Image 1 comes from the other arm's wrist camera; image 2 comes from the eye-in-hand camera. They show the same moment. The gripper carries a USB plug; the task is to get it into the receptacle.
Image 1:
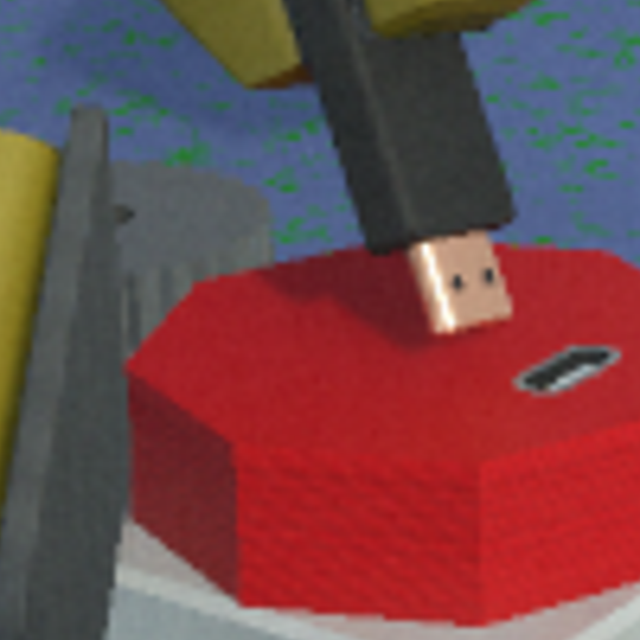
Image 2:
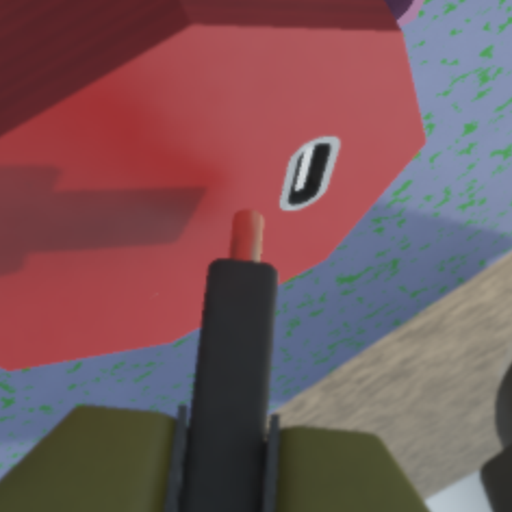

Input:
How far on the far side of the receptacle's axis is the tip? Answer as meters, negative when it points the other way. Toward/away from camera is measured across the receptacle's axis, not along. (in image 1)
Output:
0.0019

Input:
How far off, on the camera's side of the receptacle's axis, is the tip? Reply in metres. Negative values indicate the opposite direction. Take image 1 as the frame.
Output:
-0.0019

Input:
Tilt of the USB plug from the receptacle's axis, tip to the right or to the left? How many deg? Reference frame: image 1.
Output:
17° right

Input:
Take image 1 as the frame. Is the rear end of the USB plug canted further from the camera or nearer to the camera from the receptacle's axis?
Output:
Further

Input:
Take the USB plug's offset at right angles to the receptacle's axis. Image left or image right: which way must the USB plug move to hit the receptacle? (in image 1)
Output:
Image right

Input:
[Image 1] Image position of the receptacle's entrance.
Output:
(567, 369)

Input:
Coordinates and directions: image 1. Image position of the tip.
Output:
(474, 328)

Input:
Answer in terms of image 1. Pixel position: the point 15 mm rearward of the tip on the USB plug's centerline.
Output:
(413, 136)

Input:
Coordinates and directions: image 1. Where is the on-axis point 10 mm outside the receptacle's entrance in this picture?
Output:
(565, 242)

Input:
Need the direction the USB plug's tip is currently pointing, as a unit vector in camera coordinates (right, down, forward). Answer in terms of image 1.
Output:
[0.31, 0.94, -0.12]

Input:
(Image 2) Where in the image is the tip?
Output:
(246, 241)

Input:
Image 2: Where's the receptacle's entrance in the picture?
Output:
(308, 175)

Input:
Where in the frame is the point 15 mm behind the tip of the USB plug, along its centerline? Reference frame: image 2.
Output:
(231, 393)

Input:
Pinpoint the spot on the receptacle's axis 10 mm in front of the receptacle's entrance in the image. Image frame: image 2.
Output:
(361, 275)

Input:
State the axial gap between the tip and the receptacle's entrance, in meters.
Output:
0.0027

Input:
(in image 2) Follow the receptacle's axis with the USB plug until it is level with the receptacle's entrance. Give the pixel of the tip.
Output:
(233, 215)

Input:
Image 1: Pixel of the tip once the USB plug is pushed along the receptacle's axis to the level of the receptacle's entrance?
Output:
(474, 361)

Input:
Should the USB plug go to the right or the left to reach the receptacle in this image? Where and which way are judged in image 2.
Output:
The right

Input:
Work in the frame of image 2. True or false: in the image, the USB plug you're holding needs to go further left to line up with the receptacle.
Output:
False

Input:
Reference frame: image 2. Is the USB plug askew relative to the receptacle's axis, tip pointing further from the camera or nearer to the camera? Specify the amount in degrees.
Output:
21° further

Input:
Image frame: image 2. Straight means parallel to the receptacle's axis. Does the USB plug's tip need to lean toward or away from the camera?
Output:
It needs to lean toward the camera.

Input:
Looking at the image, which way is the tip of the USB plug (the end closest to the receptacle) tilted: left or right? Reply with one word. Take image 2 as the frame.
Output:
right
